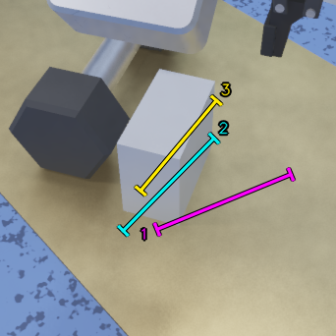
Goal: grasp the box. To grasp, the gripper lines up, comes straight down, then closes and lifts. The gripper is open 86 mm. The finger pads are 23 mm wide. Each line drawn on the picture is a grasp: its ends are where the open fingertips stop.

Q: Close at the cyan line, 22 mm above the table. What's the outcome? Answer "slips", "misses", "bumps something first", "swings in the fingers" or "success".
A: bumps something first
